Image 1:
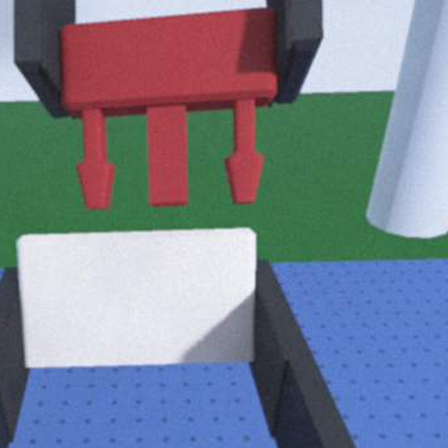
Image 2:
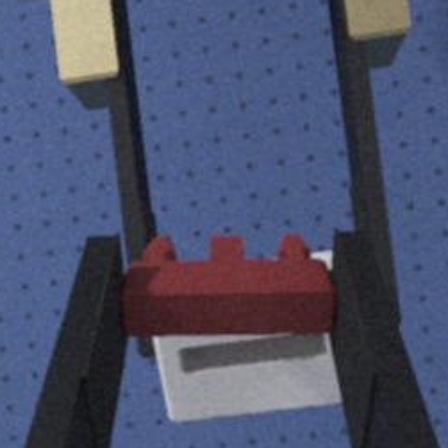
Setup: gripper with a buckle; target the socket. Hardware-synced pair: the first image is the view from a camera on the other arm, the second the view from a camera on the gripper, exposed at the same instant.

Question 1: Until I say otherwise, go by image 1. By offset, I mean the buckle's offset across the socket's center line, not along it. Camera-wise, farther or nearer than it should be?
Nearer
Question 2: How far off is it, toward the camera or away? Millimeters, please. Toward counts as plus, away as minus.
+27.9 mm
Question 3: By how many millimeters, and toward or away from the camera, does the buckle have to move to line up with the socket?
27.9 mm away from the camera.
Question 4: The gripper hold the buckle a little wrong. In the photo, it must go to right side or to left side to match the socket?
Left side
